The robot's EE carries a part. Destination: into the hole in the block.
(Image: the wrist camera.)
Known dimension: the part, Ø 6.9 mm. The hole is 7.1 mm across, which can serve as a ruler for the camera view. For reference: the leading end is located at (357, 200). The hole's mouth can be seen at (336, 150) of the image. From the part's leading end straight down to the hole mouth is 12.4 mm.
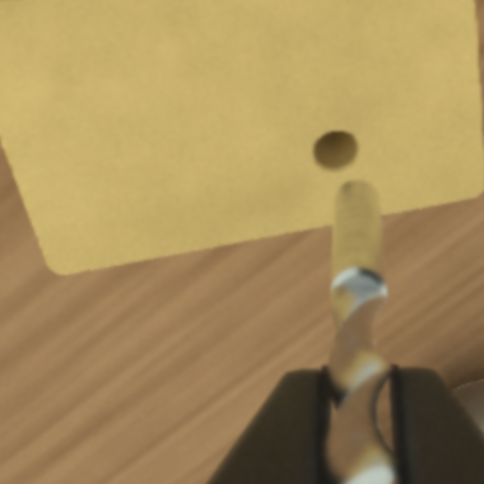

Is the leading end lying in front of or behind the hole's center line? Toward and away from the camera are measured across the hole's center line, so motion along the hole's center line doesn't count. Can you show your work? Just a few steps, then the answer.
Leading end at (357, 200), hole at (336, 150)
Gap along the axis ≈ 12.4 mm
Pushed straight in, it lands at (344, 153)
Its miss has a component of 4.8 px away from the viewer
Scale that way ≈ 5.27 px/mm
Offset = 4.8 / 5.27 = 0.9 mm
Final answer: behind
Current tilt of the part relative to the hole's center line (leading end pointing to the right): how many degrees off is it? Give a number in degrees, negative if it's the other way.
5
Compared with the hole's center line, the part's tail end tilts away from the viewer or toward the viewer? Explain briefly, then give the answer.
If it were straight, the part would be seen about 37° from end-on
It's seen about 21° from end-on
Its tail end leans 37 - 21 = 16° toward the viewer, so its leading end points away from the viewer
Final answer: toward
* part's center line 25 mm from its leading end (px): (358, 269)
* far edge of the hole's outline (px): (340, 168)
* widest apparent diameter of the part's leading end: 37 px
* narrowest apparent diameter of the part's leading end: 34 px
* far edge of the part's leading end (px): (360, 216)
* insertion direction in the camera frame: [-0.14, -0.59, 0.79]
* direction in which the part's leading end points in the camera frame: [0.00, -0.37, 0.93]
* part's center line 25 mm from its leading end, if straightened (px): (386, 312)
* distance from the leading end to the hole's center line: 1.5 mm
